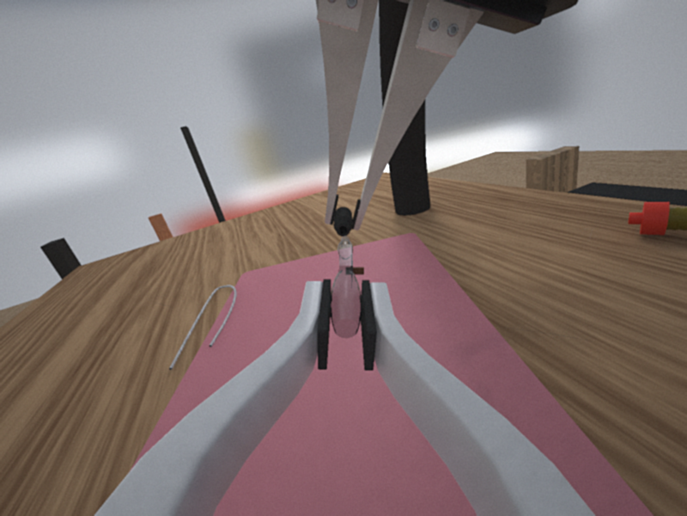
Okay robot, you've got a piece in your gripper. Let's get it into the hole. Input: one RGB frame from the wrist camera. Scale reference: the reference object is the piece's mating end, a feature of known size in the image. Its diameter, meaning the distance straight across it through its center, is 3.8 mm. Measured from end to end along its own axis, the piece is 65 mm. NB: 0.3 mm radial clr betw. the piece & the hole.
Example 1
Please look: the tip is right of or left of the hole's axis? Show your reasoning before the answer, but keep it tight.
Tip at (345, 239), hole at (343, 230)
Gap along the axis ≈ 11.3 mm
Pushed straight in, it lands at (345, 230)
Its miss has a component of 2.2 px right
Scale that way ≈ 1.97 px/mm
Offset = 2.2 / 1.97 = 1.1 mm
Answer: Right
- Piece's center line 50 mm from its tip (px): (345, 298)
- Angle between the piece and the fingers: 0 degrees
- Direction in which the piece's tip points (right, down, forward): [0.00, -0.44, 0.90]
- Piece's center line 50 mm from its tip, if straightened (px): (345, 300)
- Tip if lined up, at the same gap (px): (342, 239)
